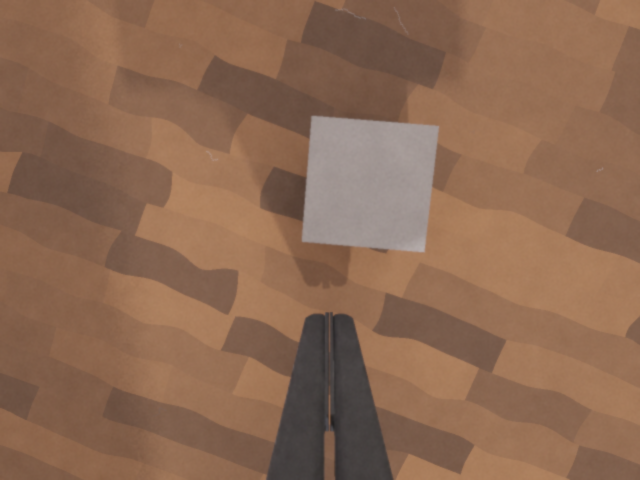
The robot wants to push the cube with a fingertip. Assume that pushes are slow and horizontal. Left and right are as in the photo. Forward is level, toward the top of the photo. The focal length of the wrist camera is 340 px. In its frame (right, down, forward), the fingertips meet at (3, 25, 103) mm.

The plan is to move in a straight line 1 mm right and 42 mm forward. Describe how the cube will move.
It slides, and turns clockwise by about 20° (seen from above).

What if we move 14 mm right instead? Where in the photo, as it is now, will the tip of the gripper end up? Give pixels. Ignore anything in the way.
(376, 322)
